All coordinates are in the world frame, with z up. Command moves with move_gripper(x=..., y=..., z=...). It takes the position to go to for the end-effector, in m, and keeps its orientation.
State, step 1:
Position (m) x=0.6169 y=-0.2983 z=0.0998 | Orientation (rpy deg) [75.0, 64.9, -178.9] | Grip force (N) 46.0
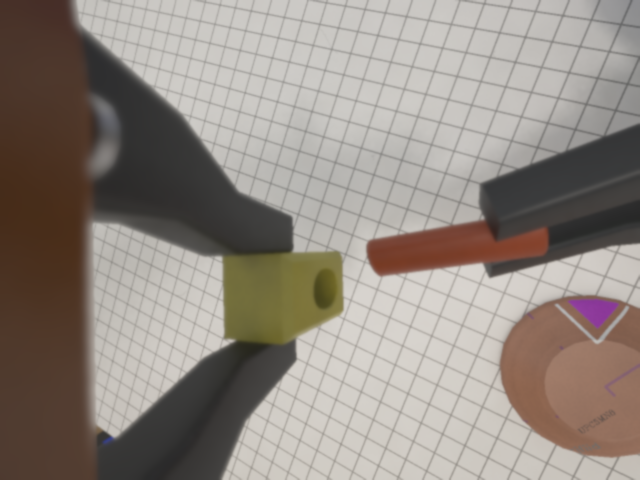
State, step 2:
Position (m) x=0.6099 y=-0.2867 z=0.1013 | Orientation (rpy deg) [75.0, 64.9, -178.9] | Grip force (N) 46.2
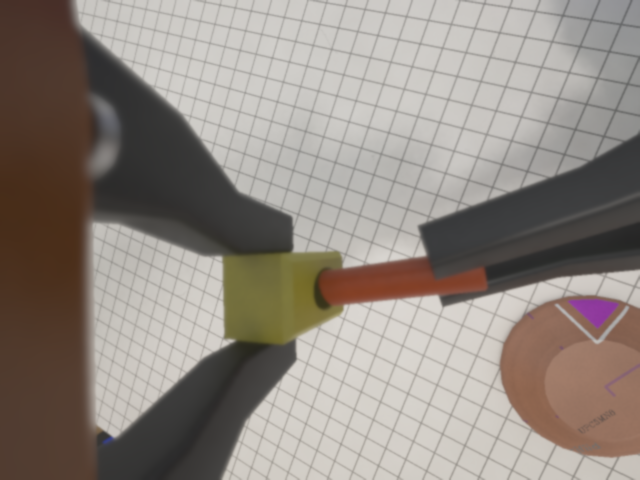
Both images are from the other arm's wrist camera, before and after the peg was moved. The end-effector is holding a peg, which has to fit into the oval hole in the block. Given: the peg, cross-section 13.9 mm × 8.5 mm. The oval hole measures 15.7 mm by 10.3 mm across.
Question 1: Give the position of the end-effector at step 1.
x=0.6169 y=-0.2983 z=0.0998
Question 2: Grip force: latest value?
46.2 N
